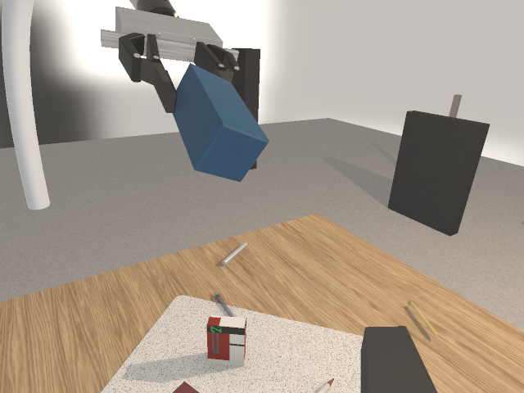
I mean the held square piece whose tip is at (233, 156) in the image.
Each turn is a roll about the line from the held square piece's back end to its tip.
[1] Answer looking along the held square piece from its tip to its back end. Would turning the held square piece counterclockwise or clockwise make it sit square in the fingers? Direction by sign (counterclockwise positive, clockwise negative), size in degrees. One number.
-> 18

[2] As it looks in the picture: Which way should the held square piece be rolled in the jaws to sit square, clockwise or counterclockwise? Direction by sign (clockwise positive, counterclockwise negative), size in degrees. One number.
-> -18

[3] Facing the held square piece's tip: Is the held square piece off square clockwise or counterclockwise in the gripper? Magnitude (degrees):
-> Clockwise, 18°

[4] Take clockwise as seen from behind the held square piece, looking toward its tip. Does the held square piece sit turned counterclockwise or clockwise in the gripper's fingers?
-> Counterclockwise
